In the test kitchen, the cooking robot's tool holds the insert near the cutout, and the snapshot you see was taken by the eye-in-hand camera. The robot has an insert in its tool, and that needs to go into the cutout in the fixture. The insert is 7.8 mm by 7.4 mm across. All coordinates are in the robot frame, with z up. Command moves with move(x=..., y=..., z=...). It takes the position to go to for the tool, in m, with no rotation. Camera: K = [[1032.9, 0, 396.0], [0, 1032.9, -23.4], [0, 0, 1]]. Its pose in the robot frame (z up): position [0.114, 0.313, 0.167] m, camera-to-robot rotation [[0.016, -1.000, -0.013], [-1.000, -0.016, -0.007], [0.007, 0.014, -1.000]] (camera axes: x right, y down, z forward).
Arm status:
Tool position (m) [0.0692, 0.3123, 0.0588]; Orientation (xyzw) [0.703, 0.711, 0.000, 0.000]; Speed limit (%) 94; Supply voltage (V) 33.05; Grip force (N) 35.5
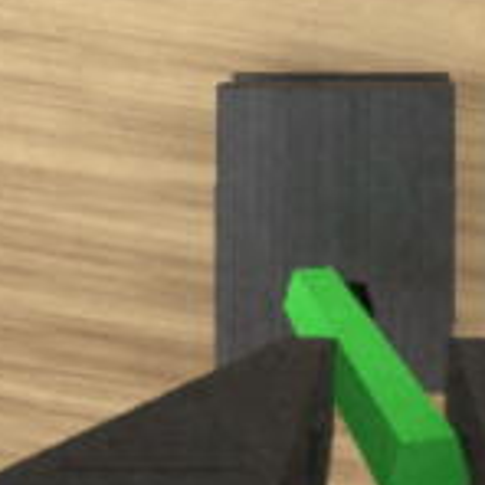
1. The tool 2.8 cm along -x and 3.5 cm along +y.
move(x=0.0412, y=0.3473, z=0.0588)
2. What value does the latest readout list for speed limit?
94%
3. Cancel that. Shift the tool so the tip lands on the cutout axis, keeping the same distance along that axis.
move(x=0.0634, y=0.3082, z=0.0588)
